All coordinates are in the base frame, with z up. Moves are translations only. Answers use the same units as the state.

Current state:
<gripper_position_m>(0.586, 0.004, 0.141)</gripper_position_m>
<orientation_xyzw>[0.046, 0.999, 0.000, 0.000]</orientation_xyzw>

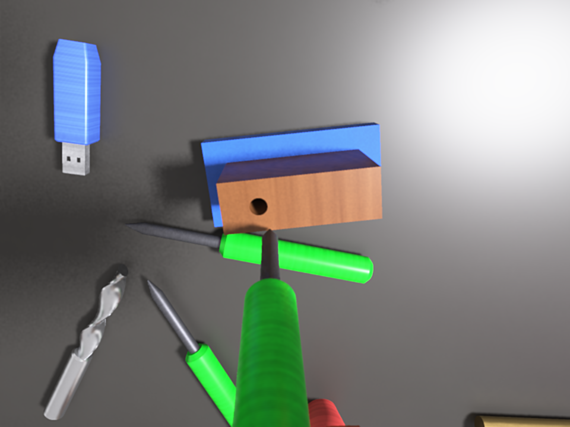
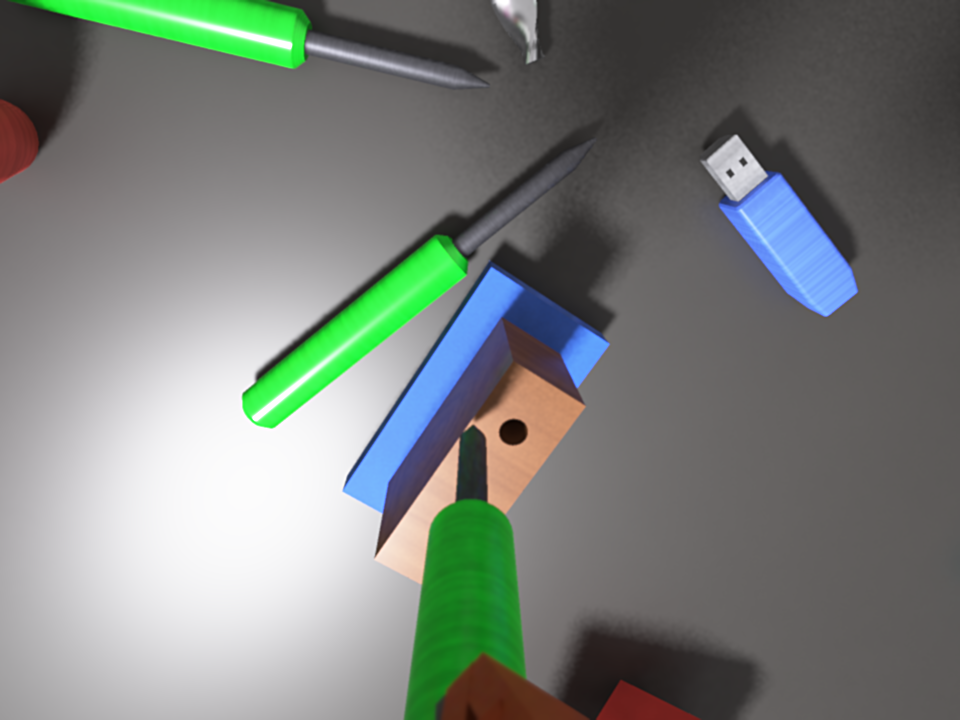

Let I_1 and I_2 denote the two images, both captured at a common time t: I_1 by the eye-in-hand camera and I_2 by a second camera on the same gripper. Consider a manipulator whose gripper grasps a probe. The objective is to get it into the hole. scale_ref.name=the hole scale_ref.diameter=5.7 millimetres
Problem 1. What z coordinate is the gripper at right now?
0.141
